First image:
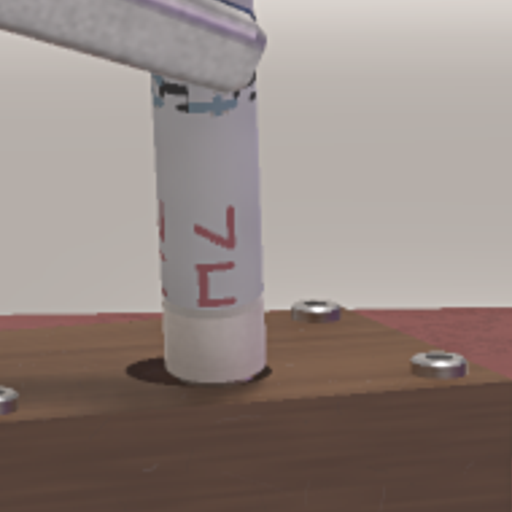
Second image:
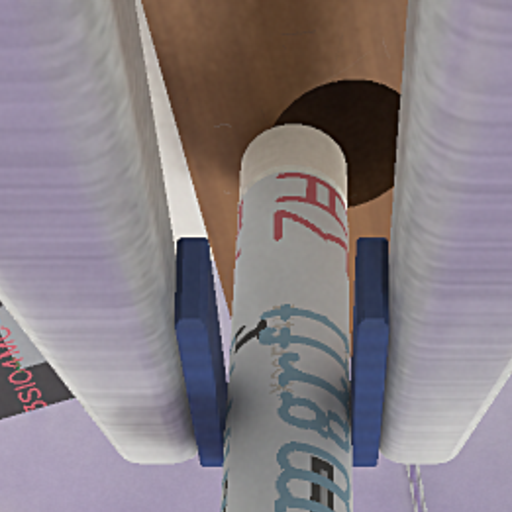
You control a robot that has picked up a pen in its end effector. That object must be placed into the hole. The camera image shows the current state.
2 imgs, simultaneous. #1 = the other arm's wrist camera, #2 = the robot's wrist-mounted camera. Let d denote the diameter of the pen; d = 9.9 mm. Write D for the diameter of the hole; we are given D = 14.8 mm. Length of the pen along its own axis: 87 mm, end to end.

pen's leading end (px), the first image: [215, 371]
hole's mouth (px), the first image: [198, 370]
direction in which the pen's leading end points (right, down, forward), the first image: [0.09, 0.93, 0.36]
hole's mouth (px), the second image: [343, 146]
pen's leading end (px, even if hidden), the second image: [293, 164]
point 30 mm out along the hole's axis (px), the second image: [413, 363]
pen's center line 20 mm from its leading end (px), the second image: [291, 293]
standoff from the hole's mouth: 0.9 mm
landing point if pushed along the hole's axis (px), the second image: [292, 158]
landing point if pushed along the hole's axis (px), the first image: [215, 380]
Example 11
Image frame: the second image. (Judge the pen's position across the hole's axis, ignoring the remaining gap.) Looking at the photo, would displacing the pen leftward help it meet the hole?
No
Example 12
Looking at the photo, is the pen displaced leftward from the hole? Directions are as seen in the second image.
Yes
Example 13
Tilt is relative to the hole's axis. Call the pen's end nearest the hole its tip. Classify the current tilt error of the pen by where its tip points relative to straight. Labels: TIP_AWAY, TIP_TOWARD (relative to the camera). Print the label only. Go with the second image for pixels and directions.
TIP_AWAY
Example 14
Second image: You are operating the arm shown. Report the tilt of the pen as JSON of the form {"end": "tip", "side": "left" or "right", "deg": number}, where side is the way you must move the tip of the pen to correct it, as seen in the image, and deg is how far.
{"end": "tip", "side": "left", "deg": 9}
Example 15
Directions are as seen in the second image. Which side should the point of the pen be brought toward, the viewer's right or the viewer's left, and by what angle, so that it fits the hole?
The viewer's left, 9°
